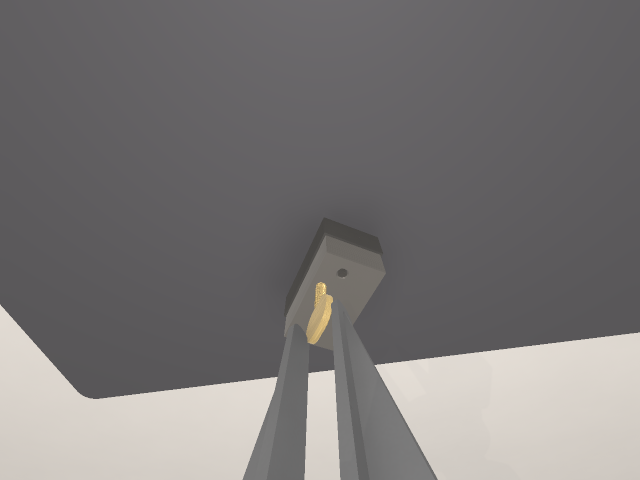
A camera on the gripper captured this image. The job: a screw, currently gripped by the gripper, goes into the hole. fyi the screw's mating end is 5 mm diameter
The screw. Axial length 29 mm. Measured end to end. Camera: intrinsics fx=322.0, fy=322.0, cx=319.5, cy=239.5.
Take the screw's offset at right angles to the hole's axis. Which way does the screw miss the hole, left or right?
left

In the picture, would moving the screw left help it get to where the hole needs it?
No

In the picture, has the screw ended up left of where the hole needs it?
Yes

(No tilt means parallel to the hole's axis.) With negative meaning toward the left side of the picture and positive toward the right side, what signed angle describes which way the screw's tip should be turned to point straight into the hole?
-3°

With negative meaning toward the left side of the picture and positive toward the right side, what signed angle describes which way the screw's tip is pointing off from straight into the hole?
+3°

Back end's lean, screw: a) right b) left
b

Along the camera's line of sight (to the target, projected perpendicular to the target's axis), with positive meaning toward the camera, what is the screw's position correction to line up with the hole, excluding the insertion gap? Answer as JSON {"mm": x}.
{"mm": -13}

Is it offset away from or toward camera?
Toward
